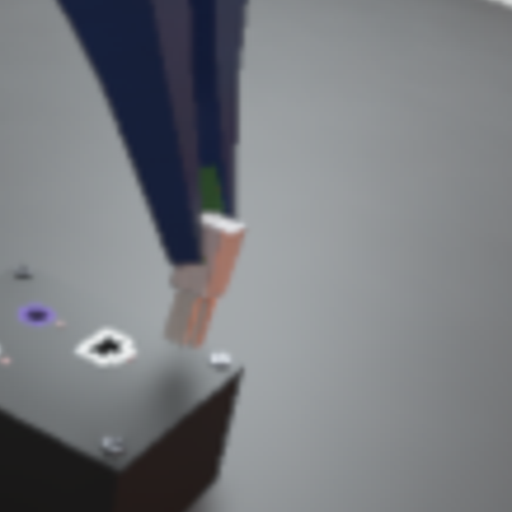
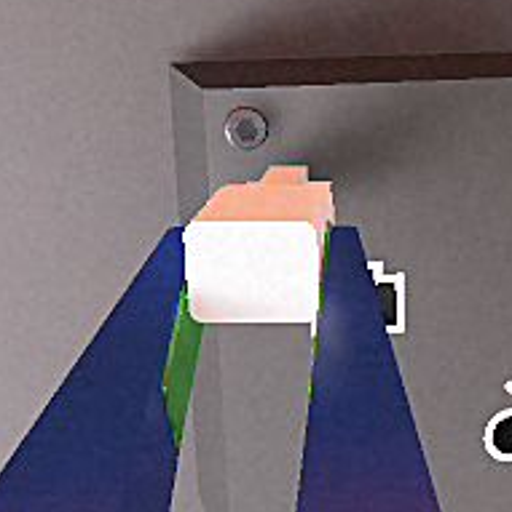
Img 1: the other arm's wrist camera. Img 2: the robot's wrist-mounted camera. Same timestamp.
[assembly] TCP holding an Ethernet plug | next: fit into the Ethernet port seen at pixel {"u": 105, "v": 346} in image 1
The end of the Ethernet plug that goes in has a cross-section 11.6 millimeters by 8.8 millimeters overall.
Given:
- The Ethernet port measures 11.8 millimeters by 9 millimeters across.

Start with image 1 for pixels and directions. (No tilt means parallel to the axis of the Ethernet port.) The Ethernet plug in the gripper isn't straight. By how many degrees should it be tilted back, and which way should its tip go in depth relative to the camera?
17°, tip away from the camera
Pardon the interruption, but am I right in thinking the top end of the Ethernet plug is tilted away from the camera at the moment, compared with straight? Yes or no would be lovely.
Yes
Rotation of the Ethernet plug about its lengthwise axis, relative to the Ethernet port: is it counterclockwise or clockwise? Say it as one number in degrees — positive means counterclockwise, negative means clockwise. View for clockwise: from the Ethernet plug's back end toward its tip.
0
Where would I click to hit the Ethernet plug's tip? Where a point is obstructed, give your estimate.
[181, 339]
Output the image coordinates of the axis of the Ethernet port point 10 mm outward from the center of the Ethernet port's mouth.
[109, 317]
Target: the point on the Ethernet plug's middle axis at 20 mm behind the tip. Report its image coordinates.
[202, 273]
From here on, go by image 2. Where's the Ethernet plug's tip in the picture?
[290, 204]
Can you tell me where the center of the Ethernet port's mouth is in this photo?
[358, 306]
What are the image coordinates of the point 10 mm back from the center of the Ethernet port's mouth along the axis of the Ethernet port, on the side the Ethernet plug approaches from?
[375, 325]
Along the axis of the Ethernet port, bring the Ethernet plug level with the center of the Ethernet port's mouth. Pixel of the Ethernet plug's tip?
[283, 197]
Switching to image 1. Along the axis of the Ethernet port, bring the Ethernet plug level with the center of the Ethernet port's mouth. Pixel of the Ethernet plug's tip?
[178, 356]
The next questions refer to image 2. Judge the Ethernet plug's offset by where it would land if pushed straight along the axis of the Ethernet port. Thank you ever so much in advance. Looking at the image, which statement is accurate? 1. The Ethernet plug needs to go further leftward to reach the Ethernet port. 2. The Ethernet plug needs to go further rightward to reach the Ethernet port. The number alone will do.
2
